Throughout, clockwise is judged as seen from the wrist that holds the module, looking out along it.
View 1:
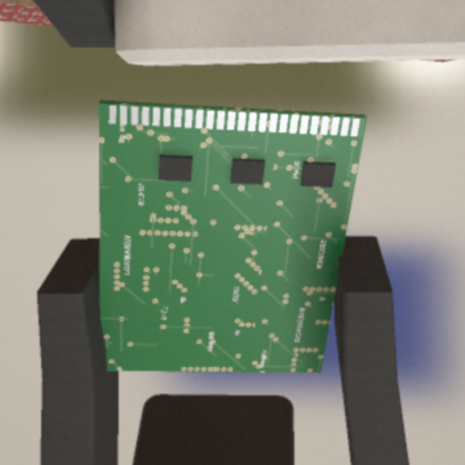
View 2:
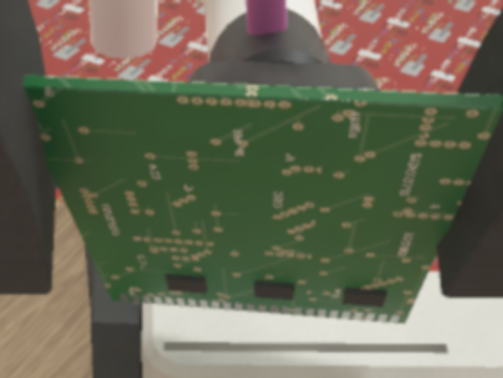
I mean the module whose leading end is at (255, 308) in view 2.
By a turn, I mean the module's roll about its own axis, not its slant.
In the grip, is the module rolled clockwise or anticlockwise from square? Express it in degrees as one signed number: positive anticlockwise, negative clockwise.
-7
